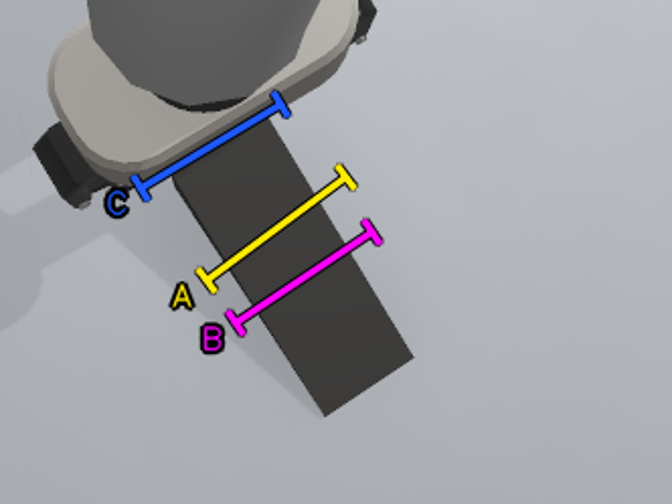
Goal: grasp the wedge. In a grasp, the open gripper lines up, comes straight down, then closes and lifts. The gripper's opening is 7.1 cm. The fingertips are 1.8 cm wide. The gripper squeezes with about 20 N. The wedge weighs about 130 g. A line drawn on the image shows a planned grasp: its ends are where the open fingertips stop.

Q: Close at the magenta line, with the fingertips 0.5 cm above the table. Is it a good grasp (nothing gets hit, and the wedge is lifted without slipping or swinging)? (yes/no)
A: yes
